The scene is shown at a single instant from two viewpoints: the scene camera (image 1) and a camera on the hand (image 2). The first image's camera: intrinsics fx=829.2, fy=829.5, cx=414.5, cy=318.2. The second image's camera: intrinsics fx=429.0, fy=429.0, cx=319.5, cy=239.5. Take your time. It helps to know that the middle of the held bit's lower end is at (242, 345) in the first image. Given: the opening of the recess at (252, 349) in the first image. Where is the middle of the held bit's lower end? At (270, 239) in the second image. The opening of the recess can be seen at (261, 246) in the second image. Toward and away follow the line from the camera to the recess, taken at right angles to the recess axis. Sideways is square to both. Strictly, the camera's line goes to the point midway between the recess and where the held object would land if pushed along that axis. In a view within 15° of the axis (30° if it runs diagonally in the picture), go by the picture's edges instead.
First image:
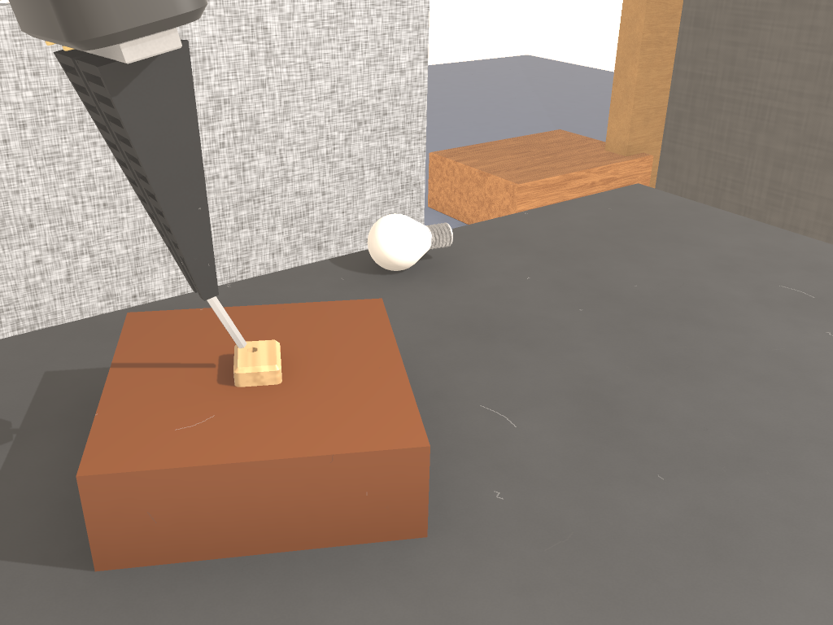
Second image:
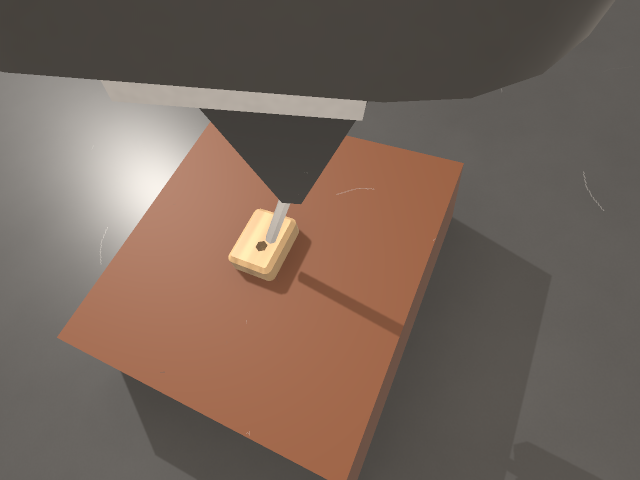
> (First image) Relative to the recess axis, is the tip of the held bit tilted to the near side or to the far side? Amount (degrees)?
Far side, 14 degrees
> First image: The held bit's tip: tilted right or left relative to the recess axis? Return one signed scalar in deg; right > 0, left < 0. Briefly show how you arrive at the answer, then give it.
Tip at (242, 345)
20 mm back along its center line: (220, 312)
If it were straight, that would be at (238, 301)
The difference has a component of 18.9 px left
At about 2.55 px/mm, that's 18.9 / 2.55 = 7.4 mm
Its rear end leans asin(7.4 / 20) = 22° that way, so its tip points right
Answer: +22
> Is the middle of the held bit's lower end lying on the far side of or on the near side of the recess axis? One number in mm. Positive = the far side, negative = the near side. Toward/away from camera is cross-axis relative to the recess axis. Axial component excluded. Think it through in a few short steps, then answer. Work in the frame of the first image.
The first image: tip at (242, 345), recess at (252, 349)
The second image: tip at (270, 239), recess at (261, 246)
Let g be the gap along the axis, d the offset away from the first image's camera, and s the offset to the right in the first image
s ≈ -3.9 mm
In the first image it looks 2.2 mm out along the axis: 0.88 g + 0.47 d = 2.2
In the second image it looks 0.5 mm out along the axis: 0.54 g - 0.53 d + 0.66 s = 0.5
Solving: g = 3.6 mm, d = -2.1 mm
Answer: -2.1
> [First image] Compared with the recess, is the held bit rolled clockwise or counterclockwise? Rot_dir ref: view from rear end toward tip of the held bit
Counterclockwise
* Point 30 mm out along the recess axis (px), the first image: (247, 284)
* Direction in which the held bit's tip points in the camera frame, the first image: [0.30, 0.68, 0.67]
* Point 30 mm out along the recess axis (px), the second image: (236, 202)
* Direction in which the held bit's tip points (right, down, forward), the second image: [-0.29, 0.53, 0.80]
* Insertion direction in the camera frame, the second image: [0.15, 0.48, 0.86]
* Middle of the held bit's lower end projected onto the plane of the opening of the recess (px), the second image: (272, 244)
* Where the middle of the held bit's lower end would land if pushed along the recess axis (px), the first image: (243, 353)
